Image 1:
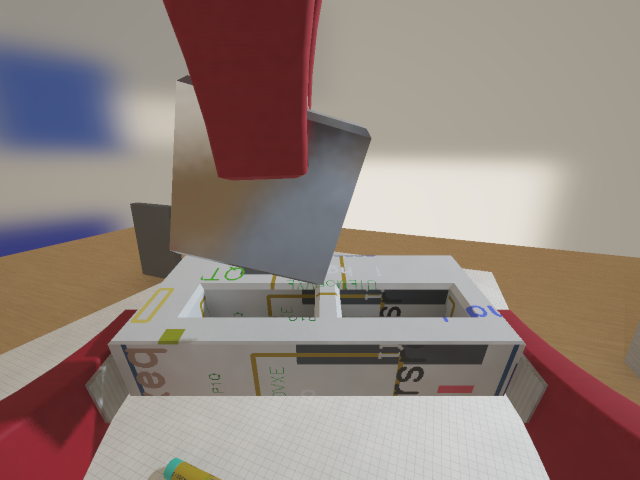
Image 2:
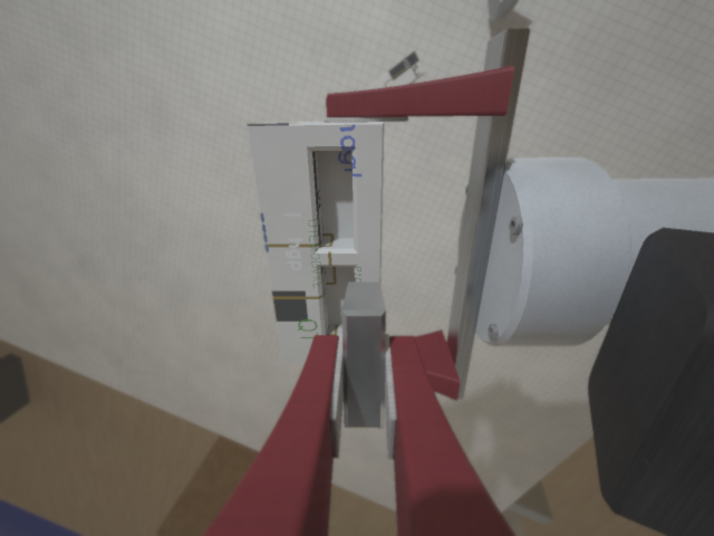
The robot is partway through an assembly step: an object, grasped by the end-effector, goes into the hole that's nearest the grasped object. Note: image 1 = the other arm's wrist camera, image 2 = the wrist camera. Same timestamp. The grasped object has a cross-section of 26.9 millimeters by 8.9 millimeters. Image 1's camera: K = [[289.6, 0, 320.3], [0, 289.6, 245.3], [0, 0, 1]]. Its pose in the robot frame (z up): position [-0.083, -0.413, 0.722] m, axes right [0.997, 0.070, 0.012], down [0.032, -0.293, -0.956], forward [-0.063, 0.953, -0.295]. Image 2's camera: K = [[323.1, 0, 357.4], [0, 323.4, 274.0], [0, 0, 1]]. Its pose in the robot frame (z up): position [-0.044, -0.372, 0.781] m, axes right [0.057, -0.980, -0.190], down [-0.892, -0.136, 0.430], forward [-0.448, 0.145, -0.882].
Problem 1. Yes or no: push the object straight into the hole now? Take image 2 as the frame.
No. Swing the object's tail end 15 degrees farther from the camera, pivoting on its leading end. Shift the object 9 mm left and 4 mm farther from the camera. Then guide it straight in.
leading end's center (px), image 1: x=253, y=259
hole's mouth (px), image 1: x=254, y=298
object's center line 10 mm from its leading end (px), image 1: x=262, y=211
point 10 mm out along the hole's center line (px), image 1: x=250, y=262
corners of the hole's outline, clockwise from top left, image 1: x=203, y=285, x=315, y=285, x=314, y=313, x=185, y=313
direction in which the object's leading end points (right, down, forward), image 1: [-0.26, 0.86, 0.44]
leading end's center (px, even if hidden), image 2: x=364, y=326
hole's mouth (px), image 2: x=338, y=306
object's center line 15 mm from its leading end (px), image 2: x=364, y=347
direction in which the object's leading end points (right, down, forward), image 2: [0.02, -0.20, 0.98]
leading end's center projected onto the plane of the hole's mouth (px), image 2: x=364, y=298
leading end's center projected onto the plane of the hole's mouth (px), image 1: x=260, y=324
